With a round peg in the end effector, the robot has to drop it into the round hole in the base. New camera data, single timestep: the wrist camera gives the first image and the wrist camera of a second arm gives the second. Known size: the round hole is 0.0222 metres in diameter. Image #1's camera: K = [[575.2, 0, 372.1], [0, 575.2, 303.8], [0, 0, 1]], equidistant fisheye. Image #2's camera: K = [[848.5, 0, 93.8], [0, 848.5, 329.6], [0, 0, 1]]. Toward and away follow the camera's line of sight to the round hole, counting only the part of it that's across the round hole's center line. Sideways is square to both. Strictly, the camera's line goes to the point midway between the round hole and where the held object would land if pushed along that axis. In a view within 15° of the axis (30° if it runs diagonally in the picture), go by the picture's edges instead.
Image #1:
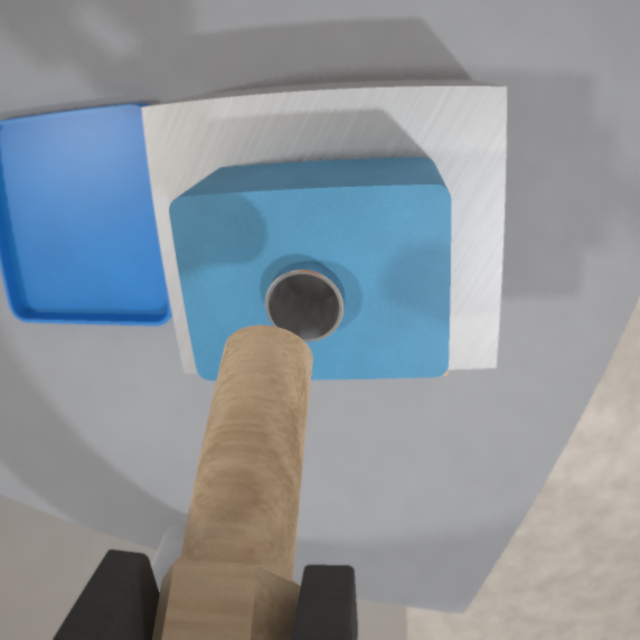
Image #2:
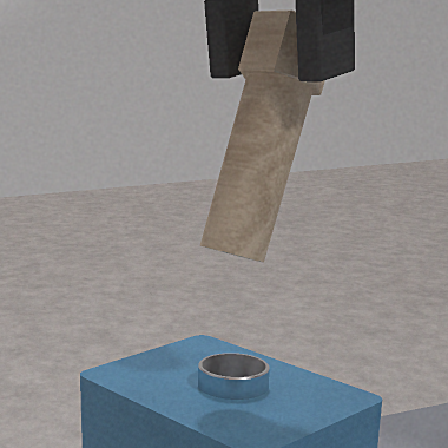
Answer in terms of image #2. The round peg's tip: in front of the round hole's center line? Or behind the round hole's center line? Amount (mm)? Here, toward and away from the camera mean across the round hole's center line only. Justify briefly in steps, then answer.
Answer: Image #2: leading end at [231, 254], round hole at [233, 365]
Image #1: leading end at [268, 356], round hole at [303, 307]
Let g be the gap along the axis, d the offset away from image #2's camera, and s the offset to the right in image #2
s ≈ -2.0 mm
In image #2 it looks 36.3 mm out along the axis: 0.93 g + 0.37 d = 36.3
In image #1 it looks -4.8 mm across the axis (right is positive): 0.89 d - 0.46 s = -4.8
Solving: g = 41.6 mm, d = -6.4 mm
=> in front, 6.4 mm

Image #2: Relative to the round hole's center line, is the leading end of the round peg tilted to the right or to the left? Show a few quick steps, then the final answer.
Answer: Leading end at [231, 254]
50 mm back along its center line: [274, 103]
If it were straight, that would be at [236, 96]
The difference has a component of 38.2 px to the right
At about 3.23 px/mm, that's 38.2 / 3.23 = 11.8 mm
Its rear end leans asin(11.8 / 50) = 14° that way, so its leading end points to the left
=> left

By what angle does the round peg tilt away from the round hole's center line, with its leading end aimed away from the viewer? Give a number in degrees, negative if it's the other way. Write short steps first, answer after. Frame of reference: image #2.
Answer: If it were straight, the round peg would be seen about 76° from end-on
It's seen about 91° from end-on
Its rear end leans 91 - 76 = 15° away from the viewer, so its leading end points toward the viewer
=> -15
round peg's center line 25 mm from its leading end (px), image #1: [253, 444]
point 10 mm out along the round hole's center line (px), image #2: [234, 338]
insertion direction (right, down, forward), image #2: [0.02, 0.94, 0.33]
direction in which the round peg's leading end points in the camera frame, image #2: [-0.25, 0.96, 0.11]
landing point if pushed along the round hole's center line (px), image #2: [227, 371]
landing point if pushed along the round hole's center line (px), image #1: [292, 289]
